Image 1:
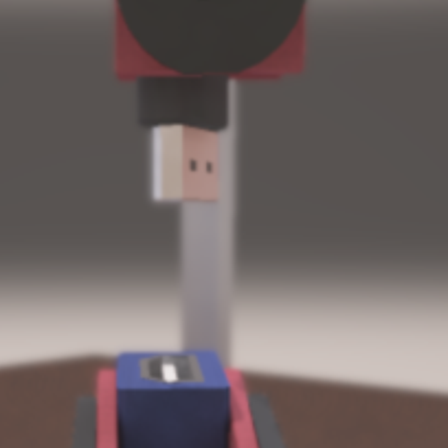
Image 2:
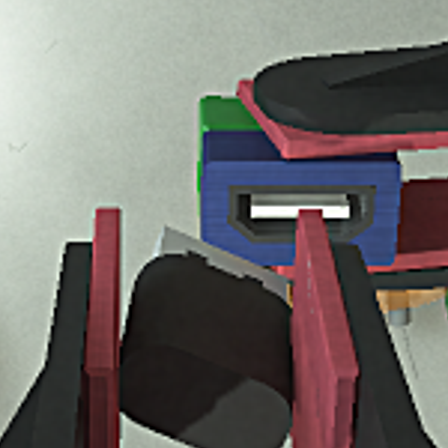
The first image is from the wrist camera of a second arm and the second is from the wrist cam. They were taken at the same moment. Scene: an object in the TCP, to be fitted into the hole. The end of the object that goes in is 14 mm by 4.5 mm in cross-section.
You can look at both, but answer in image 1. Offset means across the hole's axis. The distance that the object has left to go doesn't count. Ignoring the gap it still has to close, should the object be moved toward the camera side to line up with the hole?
Yes

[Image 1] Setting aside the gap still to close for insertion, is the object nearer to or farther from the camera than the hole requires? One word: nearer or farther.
farther

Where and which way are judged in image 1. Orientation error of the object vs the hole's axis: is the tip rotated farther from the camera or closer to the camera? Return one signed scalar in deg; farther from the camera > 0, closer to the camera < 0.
-5

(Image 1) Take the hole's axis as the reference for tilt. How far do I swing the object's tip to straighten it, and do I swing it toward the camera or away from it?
5°, away from the camera

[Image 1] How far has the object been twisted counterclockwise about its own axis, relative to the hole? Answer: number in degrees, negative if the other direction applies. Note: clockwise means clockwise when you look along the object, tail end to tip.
-23
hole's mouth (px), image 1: (169, 368)
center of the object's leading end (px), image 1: (184, 201)
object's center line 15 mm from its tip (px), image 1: (183, 78)
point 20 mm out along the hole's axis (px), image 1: (169, 201)
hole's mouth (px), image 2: (300, 214)
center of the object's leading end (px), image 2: (217, 268)
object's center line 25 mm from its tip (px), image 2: (204, 387)
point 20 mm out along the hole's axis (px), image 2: (316, 292)
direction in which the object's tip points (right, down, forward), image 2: [0.10, -0.45, 0.89]
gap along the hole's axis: 0.0193 m
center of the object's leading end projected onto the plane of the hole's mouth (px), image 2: (211, 195)
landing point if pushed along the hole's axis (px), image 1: (184, 352)
